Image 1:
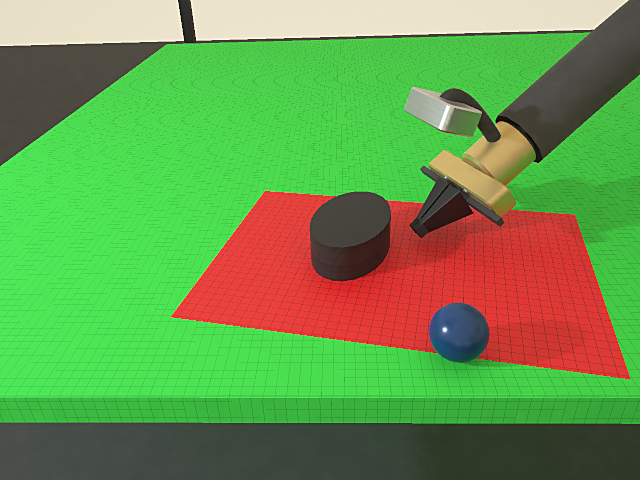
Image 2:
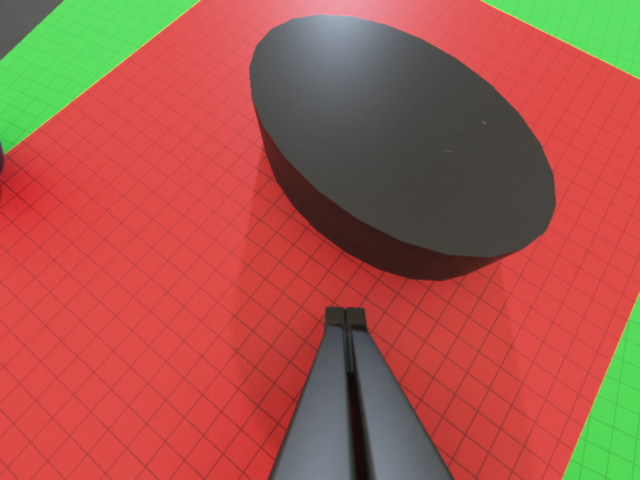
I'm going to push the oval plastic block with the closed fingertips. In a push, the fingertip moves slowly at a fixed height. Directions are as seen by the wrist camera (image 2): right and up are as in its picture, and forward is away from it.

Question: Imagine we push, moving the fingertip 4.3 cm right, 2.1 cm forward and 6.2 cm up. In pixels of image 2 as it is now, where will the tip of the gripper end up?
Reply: (442, 159)

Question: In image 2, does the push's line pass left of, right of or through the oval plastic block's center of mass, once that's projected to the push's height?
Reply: Right of it

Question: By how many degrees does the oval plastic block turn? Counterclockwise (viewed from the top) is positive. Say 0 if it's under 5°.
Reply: 40

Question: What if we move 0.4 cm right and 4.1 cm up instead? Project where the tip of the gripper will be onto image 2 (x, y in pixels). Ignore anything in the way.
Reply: (355, 201)

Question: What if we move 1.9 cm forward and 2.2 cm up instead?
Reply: (340, 254)

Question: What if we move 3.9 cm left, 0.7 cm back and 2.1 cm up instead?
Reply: (226, 261)

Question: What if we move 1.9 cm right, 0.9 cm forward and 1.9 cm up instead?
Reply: (392, 264)

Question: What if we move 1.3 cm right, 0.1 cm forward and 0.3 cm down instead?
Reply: (381, 329)
